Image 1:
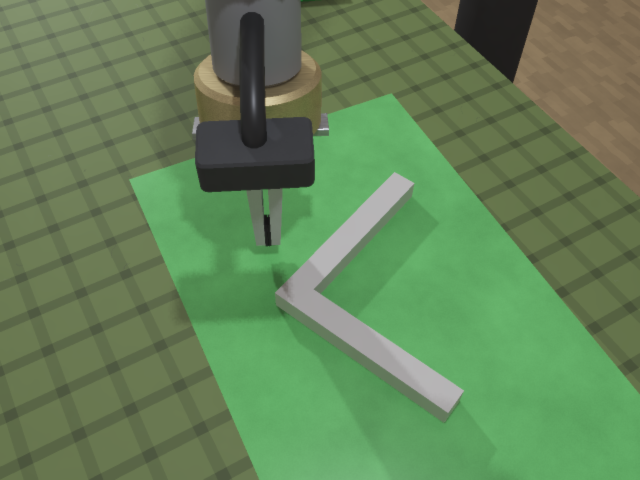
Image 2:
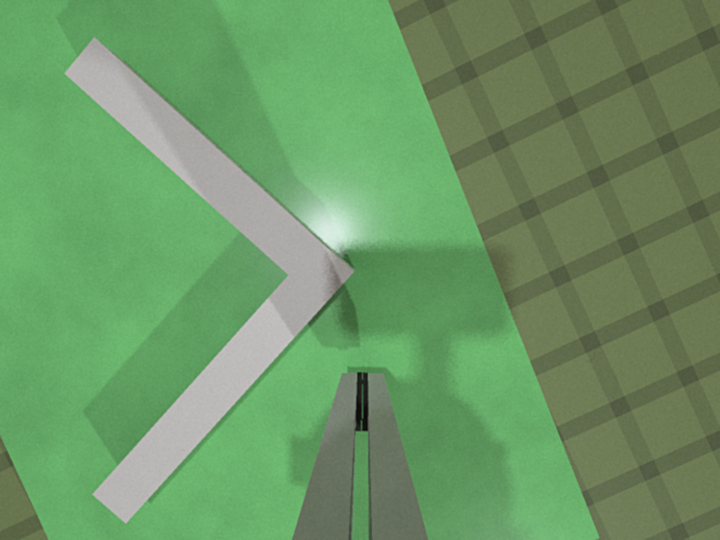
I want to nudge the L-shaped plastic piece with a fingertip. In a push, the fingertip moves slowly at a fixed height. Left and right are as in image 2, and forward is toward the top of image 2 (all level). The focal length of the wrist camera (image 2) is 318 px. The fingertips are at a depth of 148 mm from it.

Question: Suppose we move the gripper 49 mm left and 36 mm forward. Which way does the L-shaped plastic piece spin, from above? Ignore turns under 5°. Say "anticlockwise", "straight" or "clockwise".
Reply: straight
